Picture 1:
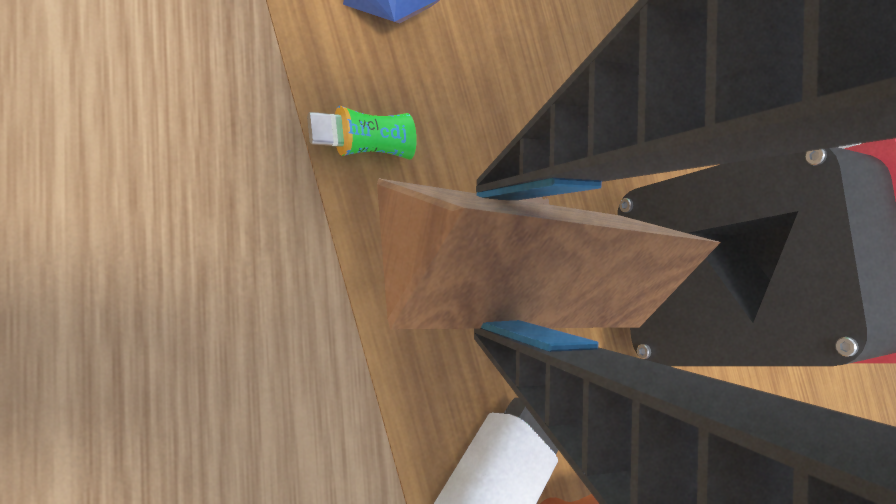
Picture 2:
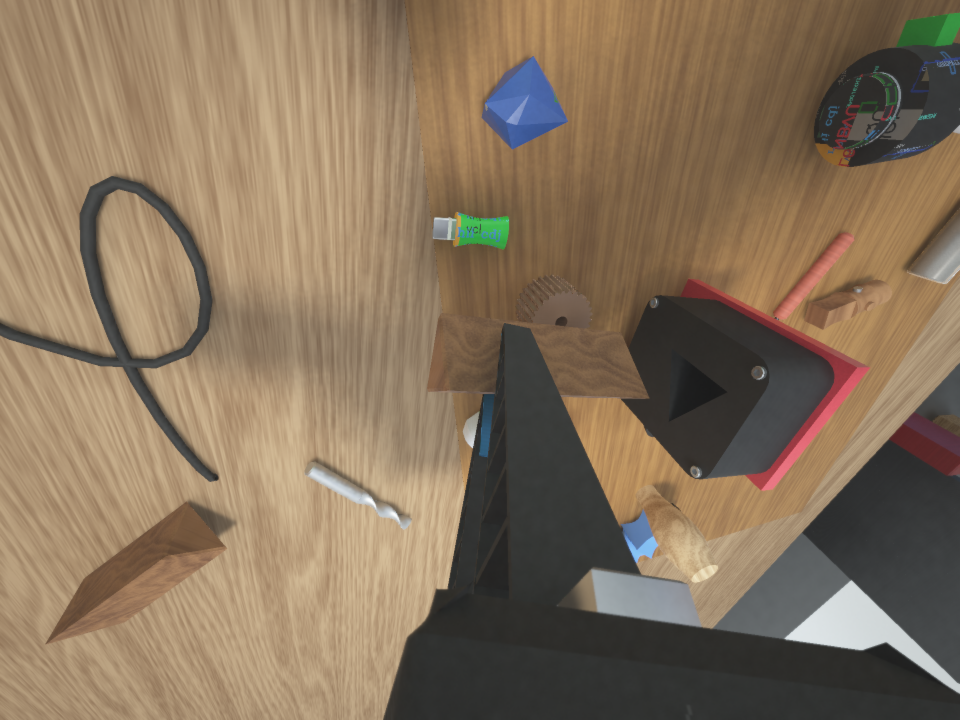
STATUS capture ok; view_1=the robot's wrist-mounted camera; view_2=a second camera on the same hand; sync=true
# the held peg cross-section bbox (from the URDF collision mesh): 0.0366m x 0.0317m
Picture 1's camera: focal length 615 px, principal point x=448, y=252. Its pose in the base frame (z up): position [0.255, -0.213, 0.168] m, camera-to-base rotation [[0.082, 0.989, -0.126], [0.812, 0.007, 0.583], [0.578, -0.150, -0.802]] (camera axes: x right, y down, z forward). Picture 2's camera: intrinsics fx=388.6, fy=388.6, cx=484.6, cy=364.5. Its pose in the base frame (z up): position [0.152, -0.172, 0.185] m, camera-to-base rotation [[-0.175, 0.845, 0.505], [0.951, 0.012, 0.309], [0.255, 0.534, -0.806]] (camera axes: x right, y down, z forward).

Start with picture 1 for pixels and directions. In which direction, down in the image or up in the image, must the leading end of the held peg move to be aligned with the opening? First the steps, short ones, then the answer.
Tip at x=659, y=261, opening at x=743, y=255
Gap along the axis ≈ 30.0 mm
Pushed straight in, it lands at x=714, y=261
Its miss has a component of 5.8 px down in the image
Scale that way ≈ 3.06 px/mm
Offset = 5.8 / 3.06 = 1.9 mm
Answer: up
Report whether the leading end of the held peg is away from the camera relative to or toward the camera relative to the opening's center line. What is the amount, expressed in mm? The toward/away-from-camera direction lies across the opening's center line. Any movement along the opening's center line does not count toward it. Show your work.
Picture 1: tip at x=659, y=261, opening at x=743, y=255
Picture 2: tip at x=623, y=376, opening at x=687, y=387
Let g be the gap along the axis, d the offset away from picture 1's camera, and s the offset downward in picture 1
s ≈ 1.9 mm
In picture 1 it looks 23.1 mm out along the axis: 0.48 g + 0.88 d - 0.01 s = 23.1
In picture 2 it looks 27.1 mm out along the axis: 0.7 g + 0.51 d + 0.49 s = 27.1
Solving: g = 30.3 mm, d = 9.8 mm
Answer: away, 9.8 mm
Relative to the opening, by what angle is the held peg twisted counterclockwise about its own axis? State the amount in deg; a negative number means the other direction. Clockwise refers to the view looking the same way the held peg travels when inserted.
-23
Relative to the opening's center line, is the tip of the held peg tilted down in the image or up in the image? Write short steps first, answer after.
Tip at x=659, y=261
50 mm back along its center line: x=539, y=250
If it were straight, that would be at x=540, y=262
The difference has a component of 11.4 px up in the image
At about 3.88 px/mm, that's 11.4 / 3.88 = 2.9 mm
Its rear end leans asin(2.9 / 50) = 3° that way, so its tip points down in the image
Answer: down
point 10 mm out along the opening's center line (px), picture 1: x=726, y=255
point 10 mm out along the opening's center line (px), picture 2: x=670, y=387
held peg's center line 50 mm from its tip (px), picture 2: x=529, y=370
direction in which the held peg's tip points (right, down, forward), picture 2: [0.94, 0.06, 0.34]
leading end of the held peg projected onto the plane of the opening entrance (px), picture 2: x=673, y=376
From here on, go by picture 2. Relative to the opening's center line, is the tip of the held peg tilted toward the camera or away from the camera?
away
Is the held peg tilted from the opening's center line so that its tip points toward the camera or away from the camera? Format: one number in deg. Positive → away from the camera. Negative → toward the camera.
2
